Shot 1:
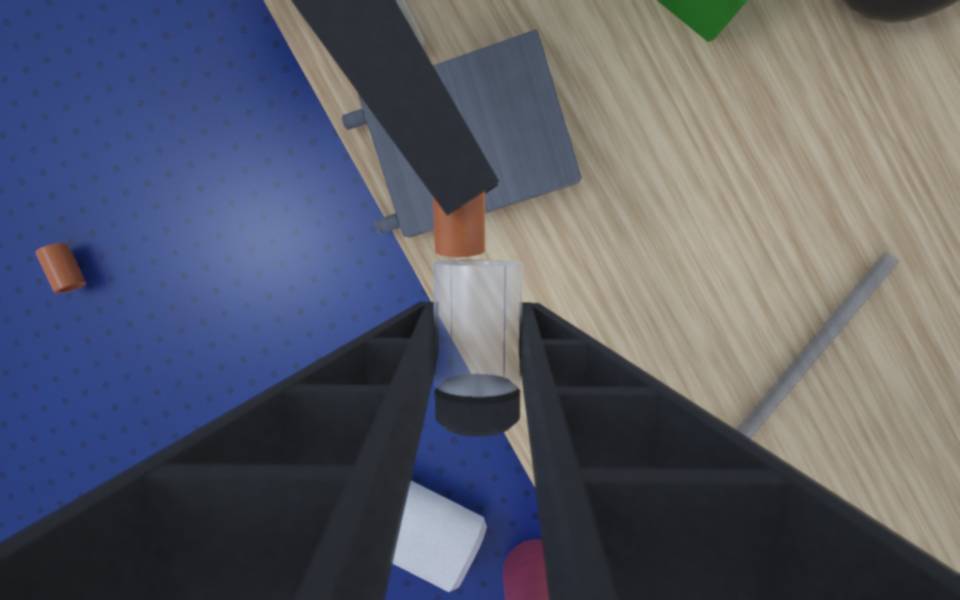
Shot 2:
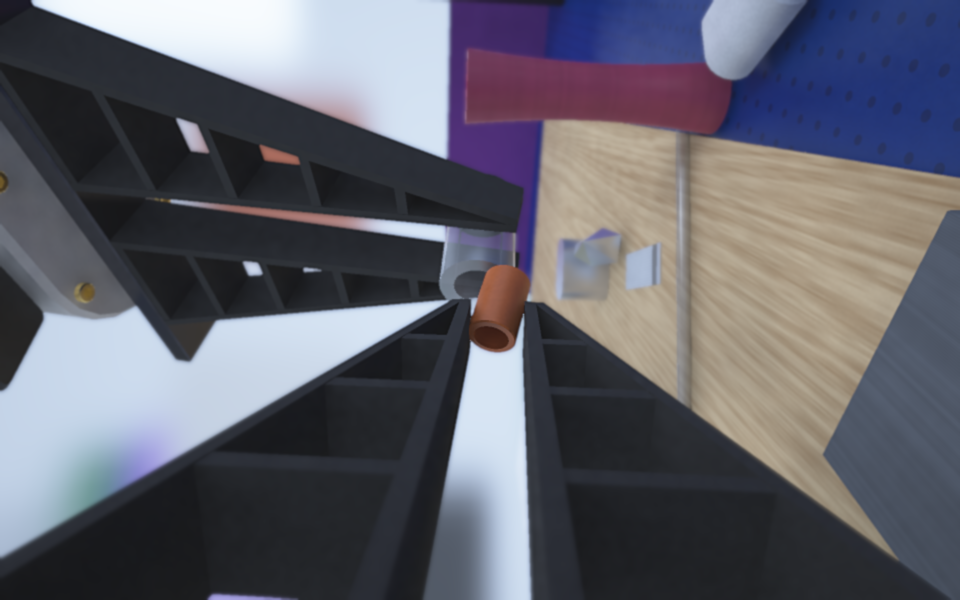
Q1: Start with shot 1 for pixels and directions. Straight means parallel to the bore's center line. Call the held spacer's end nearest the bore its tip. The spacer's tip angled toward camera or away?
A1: away
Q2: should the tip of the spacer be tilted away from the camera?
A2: no
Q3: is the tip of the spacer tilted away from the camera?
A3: yes
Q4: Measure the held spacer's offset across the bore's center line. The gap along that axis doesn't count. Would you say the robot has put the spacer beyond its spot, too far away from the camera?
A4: Yes
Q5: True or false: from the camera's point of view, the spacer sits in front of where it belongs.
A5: False
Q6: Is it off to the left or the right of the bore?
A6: left
